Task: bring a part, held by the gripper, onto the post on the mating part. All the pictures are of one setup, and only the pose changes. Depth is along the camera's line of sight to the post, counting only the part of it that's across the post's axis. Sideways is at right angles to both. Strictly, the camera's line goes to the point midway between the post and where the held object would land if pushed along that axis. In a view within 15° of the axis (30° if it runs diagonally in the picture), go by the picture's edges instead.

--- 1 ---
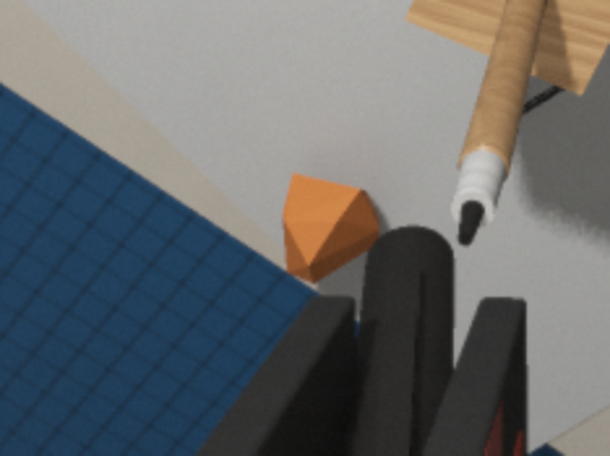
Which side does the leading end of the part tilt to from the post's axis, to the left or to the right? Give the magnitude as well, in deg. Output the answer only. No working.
left, 10°

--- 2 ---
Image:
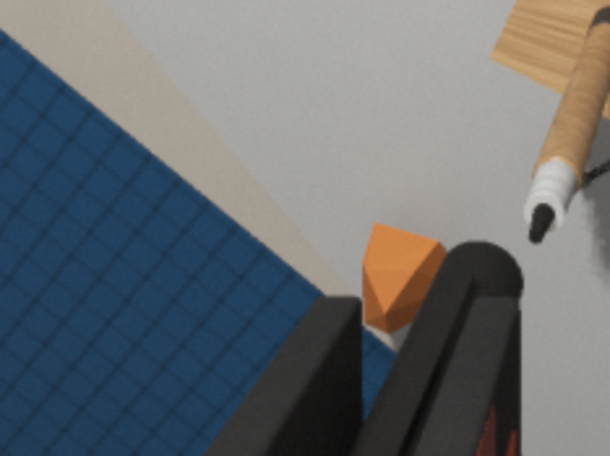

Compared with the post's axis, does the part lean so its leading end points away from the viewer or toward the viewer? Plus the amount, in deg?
0°

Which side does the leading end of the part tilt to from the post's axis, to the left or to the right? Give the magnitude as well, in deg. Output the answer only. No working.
0°

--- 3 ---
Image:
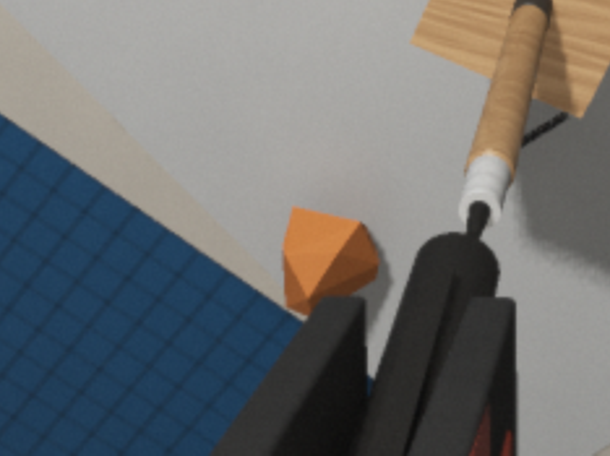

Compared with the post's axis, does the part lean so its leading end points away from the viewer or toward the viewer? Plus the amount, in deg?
toward, 1°

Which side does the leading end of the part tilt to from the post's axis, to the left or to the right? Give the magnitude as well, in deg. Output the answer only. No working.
0°

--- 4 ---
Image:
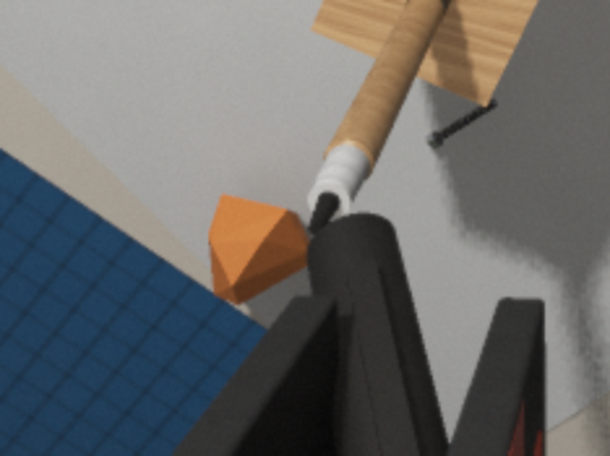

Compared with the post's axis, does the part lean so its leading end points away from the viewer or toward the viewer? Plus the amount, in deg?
toward, 2°

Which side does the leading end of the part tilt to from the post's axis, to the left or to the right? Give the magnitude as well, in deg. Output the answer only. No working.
left, 27°

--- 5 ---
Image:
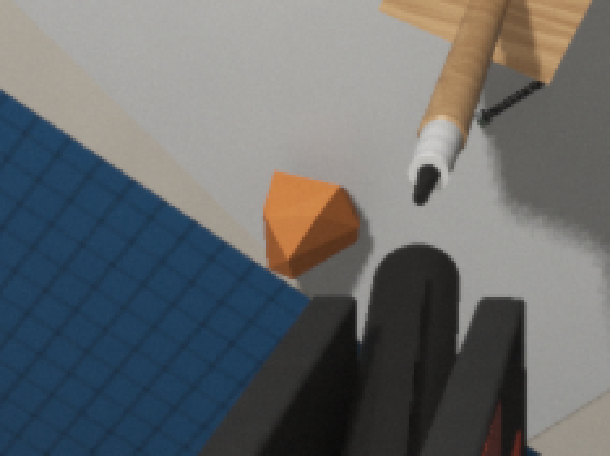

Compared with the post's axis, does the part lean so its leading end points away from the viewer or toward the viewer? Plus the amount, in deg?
away, 8°

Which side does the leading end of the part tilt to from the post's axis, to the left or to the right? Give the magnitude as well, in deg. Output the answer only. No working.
left, 7°
